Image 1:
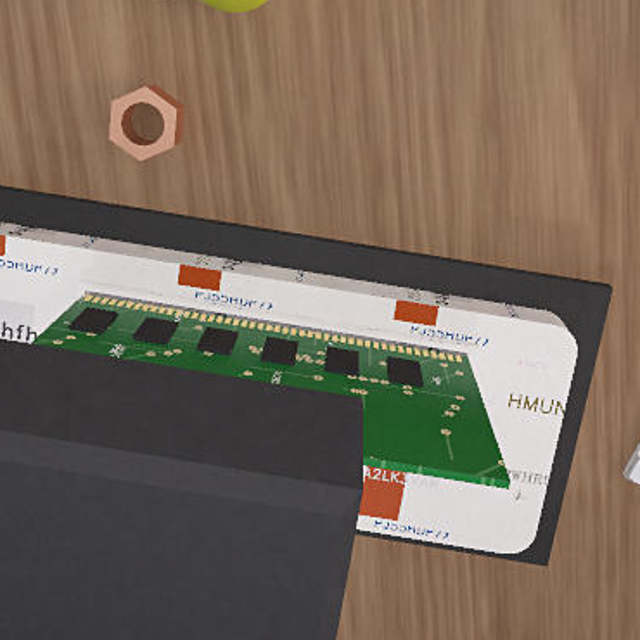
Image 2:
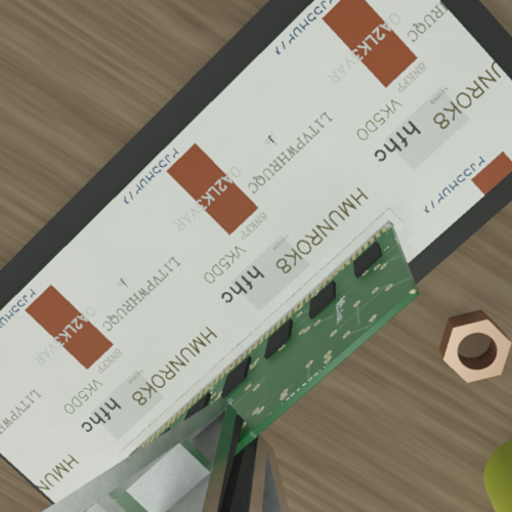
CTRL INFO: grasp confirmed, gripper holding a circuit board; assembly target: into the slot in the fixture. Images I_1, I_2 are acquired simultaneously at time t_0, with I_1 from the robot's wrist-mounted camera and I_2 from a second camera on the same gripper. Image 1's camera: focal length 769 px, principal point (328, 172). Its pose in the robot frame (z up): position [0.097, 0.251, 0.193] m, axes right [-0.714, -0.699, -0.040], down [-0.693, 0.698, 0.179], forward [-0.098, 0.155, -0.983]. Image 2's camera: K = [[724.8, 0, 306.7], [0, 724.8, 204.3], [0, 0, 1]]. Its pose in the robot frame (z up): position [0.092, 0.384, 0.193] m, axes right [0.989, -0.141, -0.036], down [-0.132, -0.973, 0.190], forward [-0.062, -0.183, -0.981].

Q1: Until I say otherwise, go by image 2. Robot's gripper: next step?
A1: It's lined up and straight, so guide it straight in.
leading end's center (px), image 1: (274, 328)
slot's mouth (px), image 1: (275, 325)
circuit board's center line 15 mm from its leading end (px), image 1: (267, 353)
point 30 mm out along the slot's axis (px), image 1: (260, 379)
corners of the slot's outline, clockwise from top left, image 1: (93, 291), (460, 351), (458, 359), (92, 299)
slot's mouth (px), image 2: (256, 345)
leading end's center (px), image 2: (255, 347)
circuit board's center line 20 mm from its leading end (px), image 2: (246, 380)
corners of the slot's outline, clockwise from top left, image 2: (133, 450), (383, 225), (388, 230), (138, 456)
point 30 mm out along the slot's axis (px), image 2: (241, 396)
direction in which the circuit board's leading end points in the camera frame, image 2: [0.03, -0.19, 0.98]
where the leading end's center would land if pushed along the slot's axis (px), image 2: (256, 344)
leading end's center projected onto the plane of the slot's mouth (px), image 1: (275, 325)
